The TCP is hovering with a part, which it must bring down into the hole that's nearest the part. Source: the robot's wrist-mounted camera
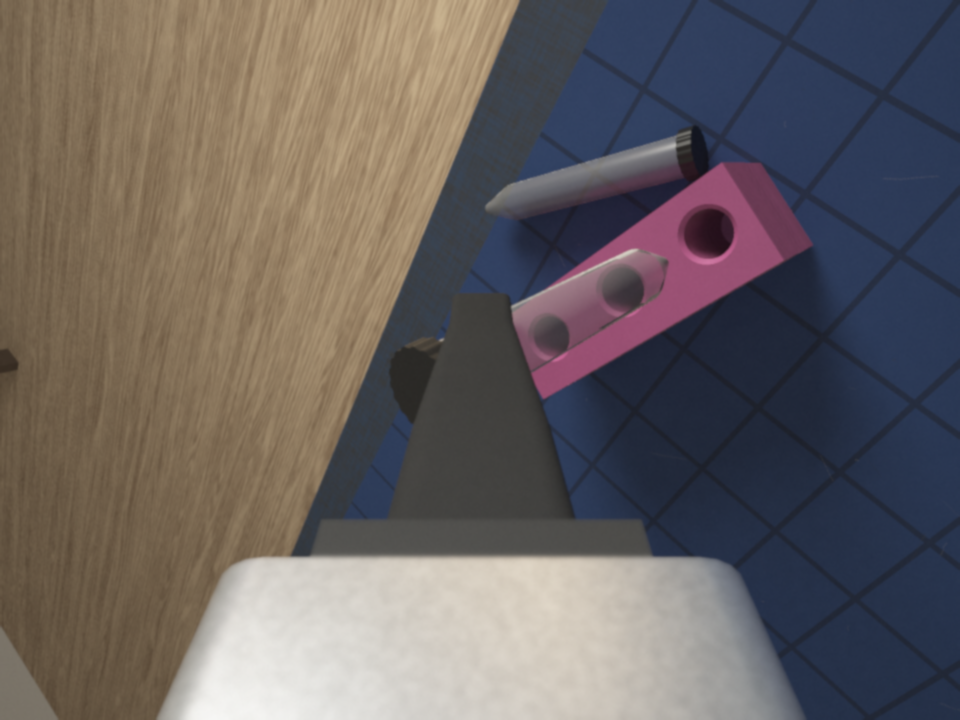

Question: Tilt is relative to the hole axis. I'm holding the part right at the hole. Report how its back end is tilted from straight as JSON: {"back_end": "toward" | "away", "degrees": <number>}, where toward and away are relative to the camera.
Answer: {"back_end": "away", "degrees": 10}
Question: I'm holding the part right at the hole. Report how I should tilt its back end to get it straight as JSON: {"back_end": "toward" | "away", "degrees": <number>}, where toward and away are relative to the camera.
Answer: {"back_end": "toward", "degrees": 10}
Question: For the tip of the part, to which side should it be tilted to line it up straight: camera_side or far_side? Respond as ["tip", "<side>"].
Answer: ["tip", "far_side"]
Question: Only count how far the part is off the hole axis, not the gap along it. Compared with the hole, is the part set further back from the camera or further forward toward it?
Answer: Further back
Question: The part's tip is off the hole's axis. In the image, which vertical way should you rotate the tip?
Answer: Down
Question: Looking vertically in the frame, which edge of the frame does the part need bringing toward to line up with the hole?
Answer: The top edge
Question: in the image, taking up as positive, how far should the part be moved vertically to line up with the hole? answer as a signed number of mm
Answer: +5 mm
